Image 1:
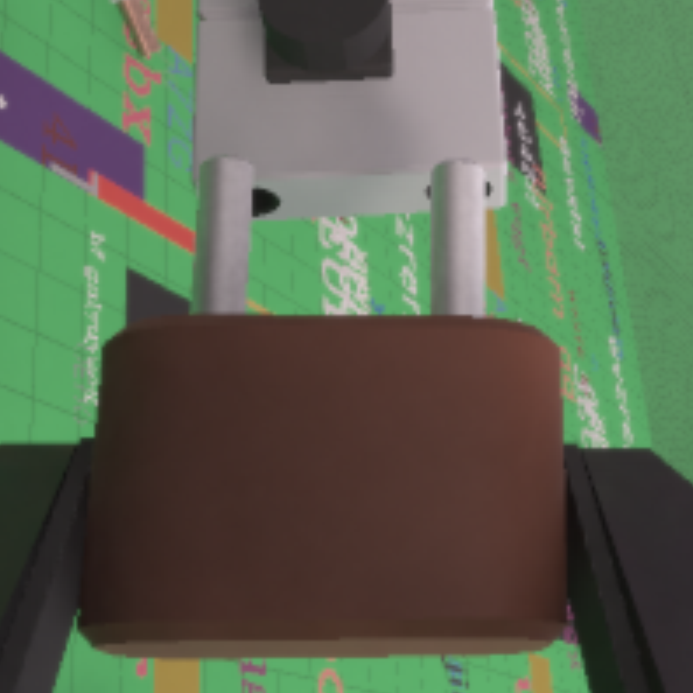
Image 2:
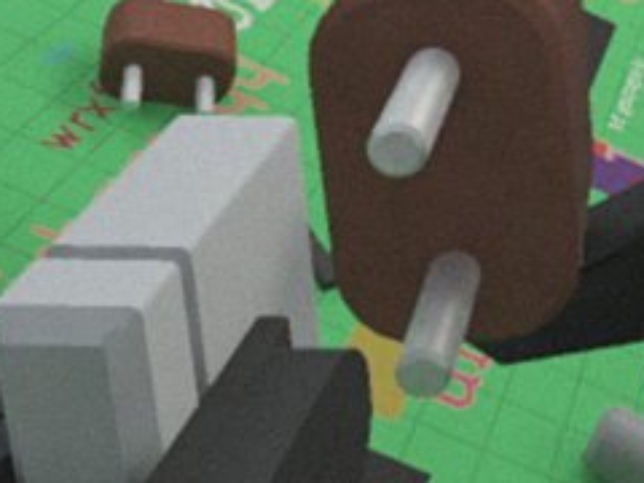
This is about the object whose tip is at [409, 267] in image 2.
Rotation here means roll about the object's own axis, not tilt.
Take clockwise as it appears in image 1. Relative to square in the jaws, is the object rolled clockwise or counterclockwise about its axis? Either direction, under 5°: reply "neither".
neither

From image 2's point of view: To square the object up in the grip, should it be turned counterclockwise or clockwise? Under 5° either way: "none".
none

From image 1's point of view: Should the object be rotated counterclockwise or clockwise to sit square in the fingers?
Clockwise
